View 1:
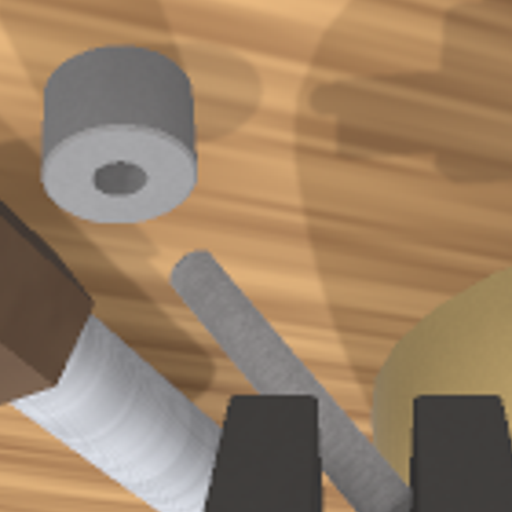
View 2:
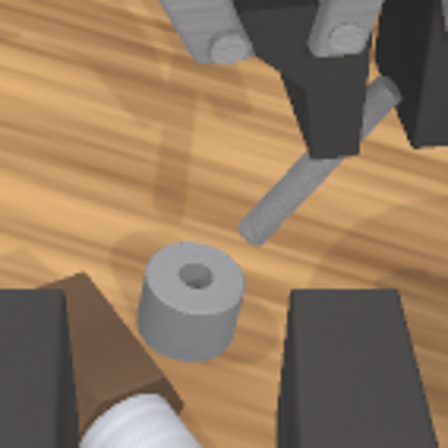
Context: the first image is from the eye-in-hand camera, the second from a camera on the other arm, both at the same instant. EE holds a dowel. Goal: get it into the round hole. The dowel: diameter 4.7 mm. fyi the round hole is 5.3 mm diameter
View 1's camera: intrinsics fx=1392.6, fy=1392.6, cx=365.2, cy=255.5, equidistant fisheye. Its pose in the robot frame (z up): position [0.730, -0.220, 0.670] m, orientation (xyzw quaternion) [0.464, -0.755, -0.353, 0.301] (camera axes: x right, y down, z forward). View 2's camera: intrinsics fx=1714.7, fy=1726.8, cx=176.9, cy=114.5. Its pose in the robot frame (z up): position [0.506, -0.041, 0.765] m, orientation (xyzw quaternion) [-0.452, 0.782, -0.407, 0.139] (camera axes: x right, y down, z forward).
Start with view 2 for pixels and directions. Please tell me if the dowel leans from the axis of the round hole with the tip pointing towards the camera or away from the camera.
towards
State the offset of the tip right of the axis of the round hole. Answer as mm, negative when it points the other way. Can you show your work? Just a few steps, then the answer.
Tip at [248, 235], round hole at [196, 275]
Gap along the axis ≈ 9.8 mm
Pushed straight in, it lands at [237, 283]
Its miss has a component of 41.7 px right
Scale that way ≈ 6.72 px/mm
Offset = 41.7 / 6.72 = 6.2 mm
Final answer: 6.2
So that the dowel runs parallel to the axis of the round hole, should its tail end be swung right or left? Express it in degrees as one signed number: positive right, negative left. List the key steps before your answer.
Tip at [248, 235]
30 mm back along its center line: [384, 93]
If it were straight, that would be at [288, 74]
The difference has a component of 99.9 px right
At about 7.36 px/mm, that's 99.9 / 7.36 = 13.6 mm
Its tail end leans asin(13.6 / 30) = 27° that way, so its tip points left
Final answer: -27
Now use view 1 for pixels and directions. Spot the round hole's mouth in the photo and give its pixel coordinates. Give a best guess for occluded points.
[119, 179]
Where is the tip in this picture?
[188, 267]
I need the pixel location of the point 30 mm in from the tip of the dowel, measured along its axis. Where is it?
[385, 503]
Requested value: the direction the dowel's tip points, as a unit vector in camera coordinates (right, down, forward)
[-0.60, -0.65, 0.47]
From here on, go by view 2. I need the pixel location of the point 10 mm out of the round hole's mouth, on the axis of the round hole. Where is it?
[206, 227]
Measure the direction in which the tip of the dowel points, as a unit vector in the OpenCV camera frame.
[-0.61, 0.68, 0.42]
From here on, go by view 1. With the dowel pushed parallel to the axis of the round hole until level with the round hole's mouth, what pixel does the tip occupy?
[183, 184]
